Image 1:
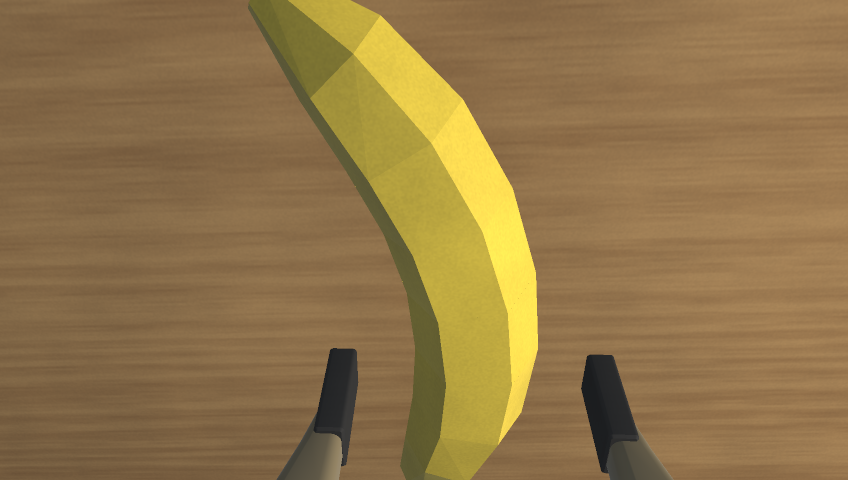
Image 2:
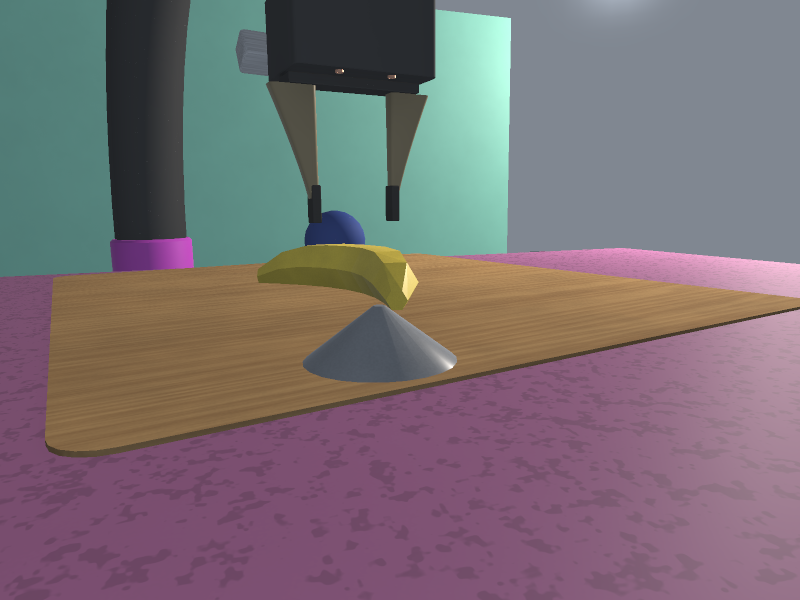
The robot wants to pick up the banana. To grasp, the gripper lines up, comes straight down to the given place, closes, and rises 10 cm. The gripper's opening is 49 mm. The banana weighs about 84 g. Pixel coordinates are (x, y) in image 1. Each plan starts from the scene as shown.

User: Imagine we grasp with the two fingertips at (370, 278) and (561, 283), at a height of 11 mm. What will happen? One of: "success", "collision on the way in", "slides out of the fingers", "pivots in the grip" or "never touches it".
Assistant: success

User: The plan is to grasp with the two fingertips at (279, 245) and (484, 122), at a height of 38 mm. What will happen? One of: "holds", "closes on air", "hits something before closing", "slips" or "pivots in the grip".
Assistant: closes on air

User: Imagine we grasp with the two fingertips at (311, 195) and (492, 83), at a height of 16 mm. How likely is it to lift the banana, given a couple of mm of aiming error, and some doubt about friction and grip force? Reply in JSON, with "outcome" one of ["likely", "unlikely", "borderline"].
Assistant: {"outcome": "borderline"}

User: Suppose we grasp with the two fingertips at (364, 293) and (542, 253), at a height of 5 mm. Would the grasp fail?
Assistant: No.
